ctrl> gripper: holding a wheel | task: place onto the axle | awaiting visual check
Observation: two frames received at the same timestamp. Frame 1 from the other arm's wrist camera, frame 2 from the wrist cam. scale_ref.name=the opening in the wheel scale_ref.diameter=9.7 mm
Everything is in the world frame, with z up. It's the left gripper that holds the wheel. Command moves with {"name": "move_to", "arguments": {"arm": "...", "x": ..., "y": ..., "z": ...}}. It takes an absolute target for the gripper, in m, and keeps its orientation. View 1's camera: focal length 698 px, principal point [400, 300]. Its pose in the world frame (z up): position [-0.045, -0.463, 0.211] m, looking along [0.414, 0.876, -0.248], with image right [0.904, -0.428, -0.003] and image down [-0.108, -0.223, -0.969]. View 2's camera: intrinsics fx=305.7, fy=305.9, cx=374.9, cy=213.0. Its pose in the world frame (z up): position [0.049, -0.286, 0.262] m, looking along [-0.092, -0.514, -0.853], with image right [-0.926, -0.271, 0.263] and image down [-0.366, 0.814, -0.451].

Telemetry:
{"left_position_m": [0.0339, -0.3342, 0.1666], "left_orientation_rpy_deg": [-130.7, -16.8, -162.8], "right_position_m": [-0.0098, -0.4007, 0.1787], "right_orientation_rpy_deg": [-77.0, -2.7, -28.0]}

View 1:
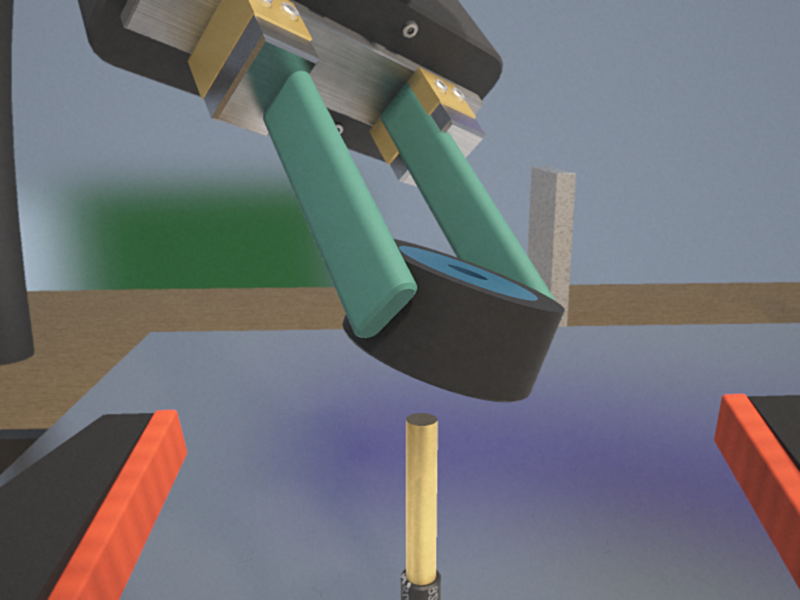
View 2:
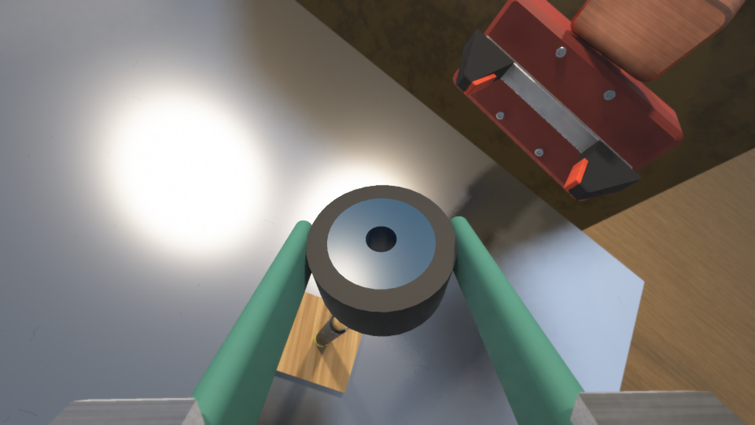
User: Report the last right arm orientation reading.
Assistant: [-77.0, -2.7, -28.0]
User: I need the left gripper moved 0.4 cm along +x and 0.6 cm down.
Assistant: {"name": "move_to", "arguments": {"arm": "left", "x": 0.0379, "y": -0.3342, "z": 0.1606}}
